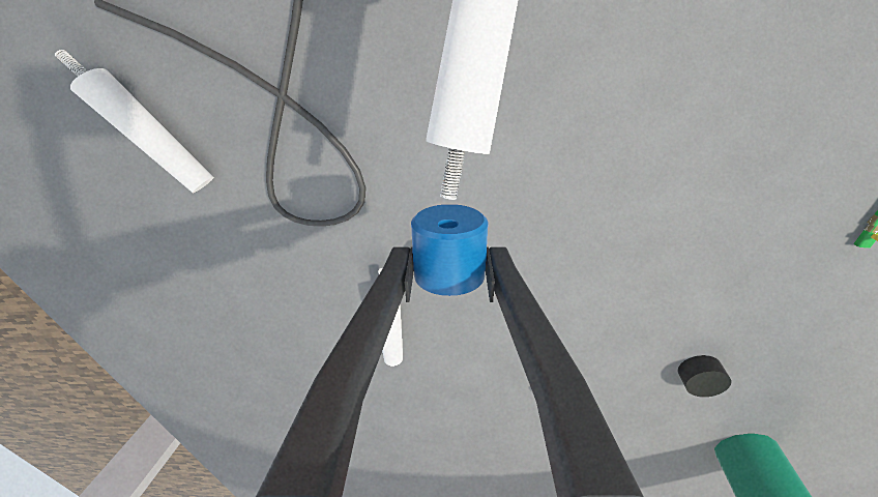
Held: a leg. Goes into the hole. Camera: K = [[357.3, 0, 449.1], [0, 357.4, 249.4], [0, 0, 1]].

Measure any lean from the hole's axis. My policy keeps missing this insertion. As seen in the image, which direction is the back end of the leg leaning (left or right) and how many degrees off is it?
Right, 11 degrees
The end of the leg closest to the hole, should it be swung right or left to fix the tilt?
It should be swung right.
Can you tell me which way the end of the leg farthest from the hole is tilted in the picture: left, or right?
Right
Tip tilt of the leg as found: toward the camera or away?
As found, the tip is tilted 10° toward the camera.
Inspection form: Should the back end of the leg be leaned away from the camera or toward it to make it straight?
The back end should be leaned 10° toward the camera.
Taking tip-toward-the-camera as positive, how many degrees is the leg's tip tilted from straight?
10 degrees
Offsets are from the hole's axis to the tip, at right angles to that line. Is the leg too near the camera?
No
